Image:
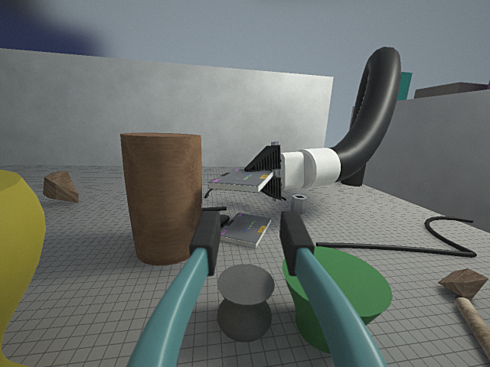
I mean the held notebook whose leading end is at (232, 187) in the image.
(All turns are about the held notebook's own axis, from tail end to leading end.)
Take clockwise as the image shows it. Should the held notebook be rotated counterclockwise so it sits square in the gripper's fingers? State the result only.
Yes

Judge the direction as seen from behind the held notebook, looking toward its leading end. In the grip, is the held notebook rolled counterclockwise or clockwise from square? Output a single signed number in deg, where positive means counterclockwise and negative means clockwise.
4

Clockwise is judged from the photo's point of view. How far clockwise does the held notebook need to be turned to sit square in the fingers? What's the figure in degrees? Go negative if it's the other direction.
-4
